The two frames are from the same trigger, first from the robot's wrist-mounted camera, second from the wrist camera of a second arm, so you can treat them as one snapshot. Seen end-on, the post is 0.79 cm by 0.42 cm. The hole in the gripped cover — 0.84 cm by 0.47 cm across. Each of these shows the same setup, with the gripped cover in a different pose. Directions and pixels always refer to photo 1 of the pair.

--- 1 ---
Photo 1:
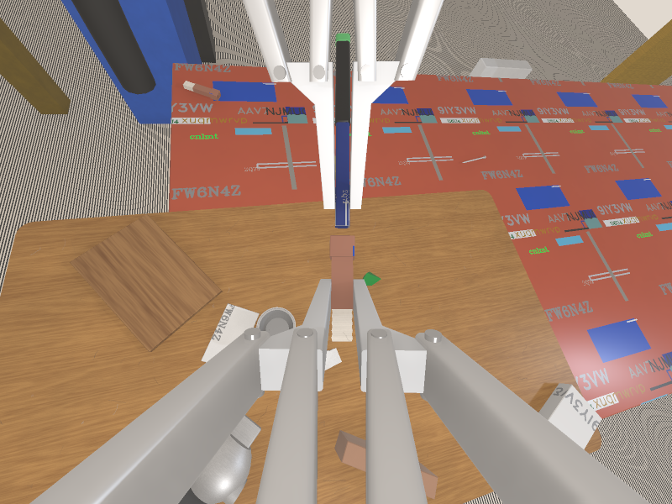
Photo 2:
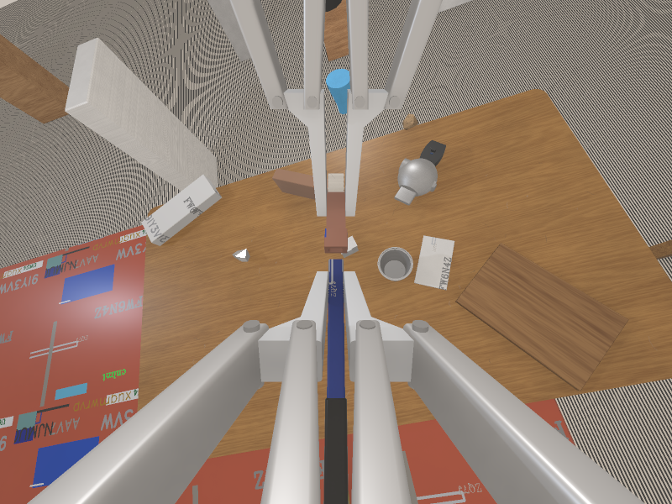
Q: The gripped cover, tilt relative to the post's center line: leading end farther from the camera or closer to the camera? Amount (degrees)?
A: 0°
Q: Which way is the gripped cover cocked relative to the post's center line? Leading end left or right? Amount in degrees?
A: 0°
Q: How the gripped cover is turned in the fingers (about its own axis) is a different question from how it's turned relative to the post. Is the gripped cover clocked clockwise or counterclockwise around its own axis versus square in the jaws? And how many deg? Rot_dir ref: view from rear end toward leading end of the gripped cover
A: 0°
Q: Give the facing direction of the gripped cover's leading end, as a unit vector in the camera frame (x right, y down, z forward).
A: [0.01, -0.97, 0.25]

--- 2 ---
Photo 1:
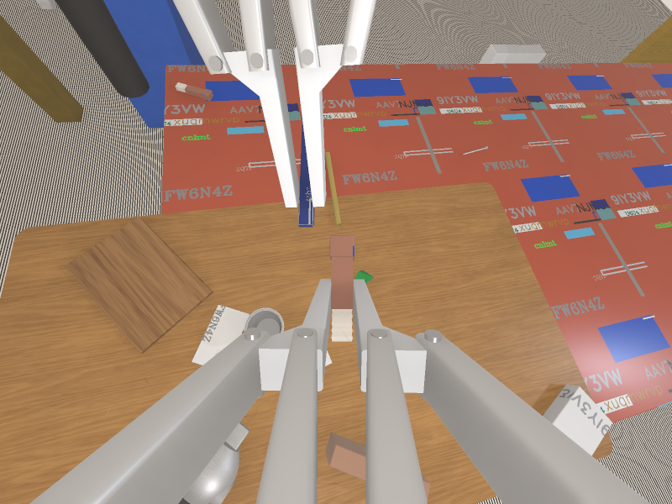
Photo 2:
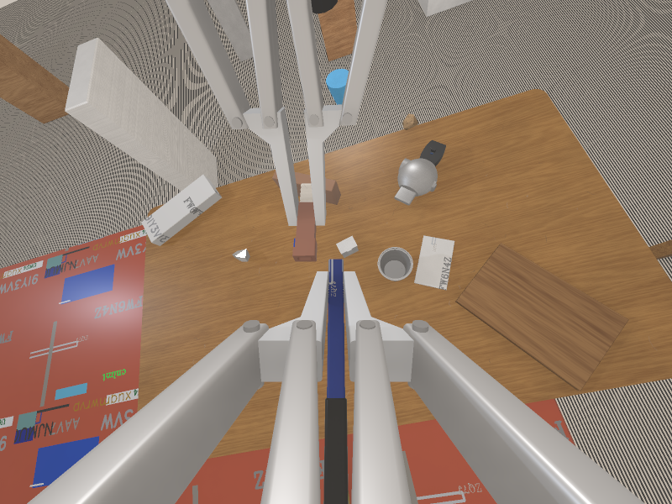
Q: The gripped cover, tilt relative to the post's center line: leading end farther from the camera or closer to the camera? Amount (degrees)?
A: farther, 1°
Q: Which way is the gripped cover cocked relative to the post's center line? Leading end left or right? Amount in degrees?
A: right, 1°
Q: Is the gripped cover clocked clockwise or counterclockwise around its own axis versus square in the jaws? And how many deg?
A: 0°
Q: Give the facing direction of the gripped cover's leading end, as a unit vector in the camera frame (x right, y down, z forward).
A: [0.01, -0.97, 0.25]

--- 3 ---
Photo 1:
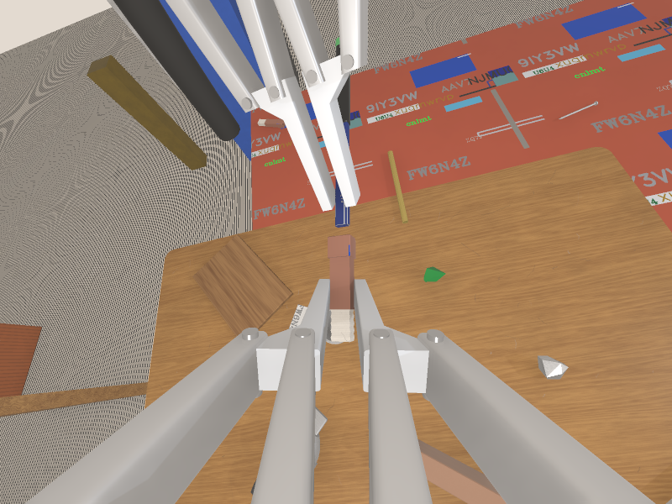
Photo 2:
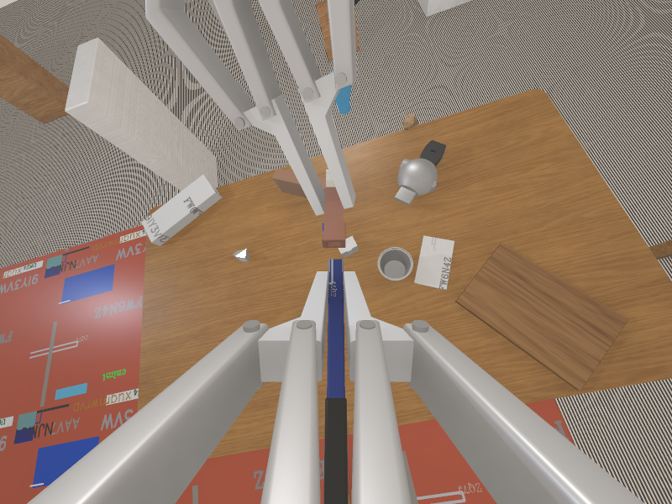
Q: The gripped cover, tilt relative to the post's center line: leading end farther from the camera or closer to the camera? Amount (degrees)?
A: closer, 2°
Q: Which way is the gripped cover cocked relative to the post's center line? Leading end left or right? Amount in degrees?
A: left, 1°
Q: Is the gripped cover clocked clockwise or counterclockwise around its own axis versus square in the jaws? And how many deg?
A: counterclockwise, 21°
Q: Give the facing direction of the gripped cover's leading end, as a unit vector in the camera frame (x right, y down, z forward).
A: [-0.01, -0.98, 0.22]

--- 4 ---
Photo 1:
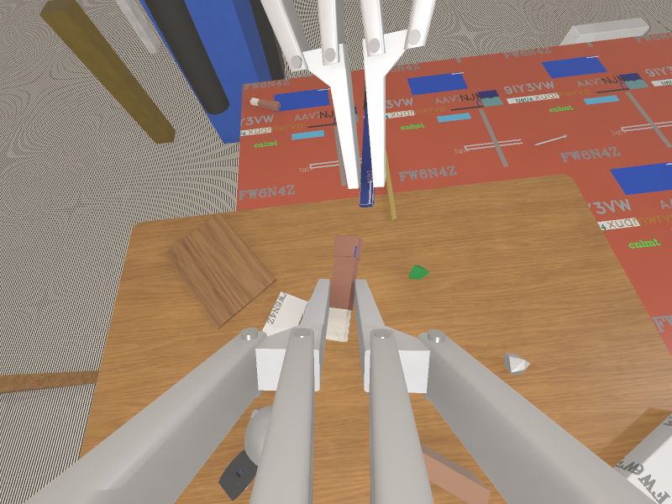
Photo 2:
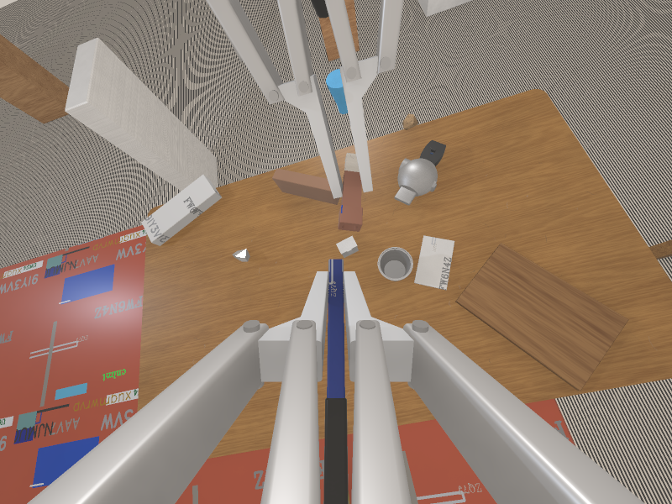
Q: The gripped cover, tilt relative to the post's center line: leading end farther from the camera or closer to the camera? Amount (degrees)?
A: farther, 1°
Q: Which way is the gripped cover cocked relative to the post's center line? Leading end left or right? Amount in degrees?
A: right, 4°
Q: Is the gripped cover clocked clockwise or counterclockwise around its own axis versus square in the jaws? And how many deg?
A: counterclockwise, 20°
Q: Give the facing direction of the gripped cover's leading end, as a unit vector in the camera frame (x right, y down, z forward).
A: [0.14, -0.95, 0.26]
